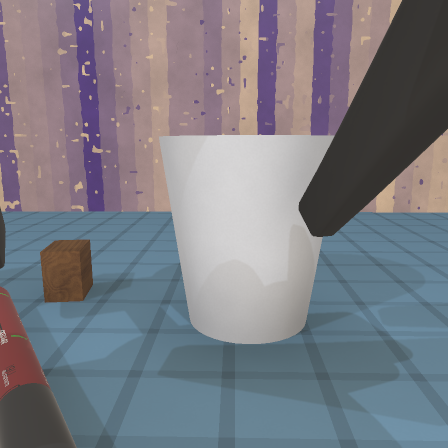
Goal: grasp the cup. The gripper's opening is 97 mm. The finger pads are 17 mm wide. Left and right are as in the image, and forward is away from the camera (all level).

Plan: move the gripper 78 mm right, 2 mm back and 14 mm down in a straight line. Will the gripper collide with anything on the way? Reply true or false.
false
